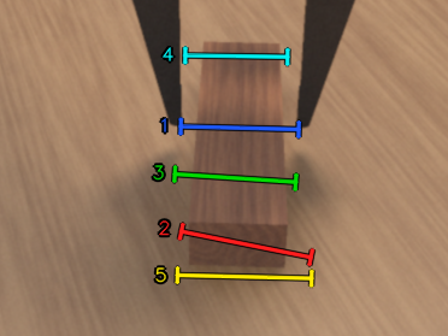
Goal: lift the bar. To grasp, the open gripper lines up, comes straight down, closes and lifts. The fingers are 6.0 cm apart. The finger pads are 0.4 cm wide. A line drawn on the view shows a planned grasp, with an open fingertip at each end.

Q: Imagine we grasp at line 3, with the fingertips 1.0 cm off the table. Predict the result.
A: It's held firmly, and lifts cleanly.
